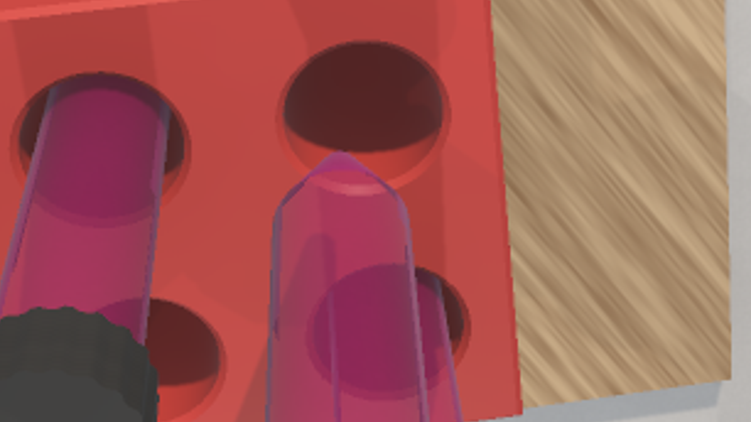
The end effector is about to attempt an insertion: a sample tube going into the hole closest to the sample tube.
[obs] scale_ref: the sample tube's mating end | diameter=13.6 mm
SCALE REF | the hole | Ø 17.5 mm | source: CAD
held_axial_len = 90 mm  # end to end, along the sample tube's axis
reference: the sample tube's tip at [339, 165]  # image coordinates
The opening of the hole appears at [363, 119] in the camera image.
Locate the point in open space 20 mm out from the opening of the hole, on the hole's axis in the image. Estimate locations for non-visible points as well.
[374, 215]
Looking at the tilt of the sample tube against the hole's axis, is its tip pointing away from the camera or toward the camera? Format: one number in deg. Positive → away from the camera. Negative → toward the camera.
-1.3
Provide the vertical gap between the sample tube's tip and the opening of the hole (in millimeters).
6.2 mm
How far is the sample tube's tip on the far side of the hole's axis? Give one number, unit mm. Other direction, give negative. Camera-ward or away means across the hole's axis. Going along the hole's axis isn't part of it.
1.9
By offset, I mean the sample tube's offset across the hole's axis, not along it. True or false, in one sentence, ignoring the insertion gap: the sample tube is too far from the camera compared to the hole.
True, it is too far from the camera.
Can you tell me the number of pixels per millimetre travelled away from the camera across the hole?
8.1
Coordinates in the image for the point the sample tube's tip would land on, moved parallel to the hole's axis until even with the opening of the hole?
[337, 137]
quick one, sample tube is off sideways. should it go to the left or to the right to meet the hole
to the right
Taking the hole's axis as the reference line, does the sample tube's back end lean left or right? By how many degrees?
Left, 1.4°
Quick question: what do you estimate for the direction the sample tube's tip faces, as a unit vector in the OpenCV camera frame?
[-0.11, -0.42, 0.90]
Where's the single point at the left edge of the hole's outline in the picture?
[283, 127]
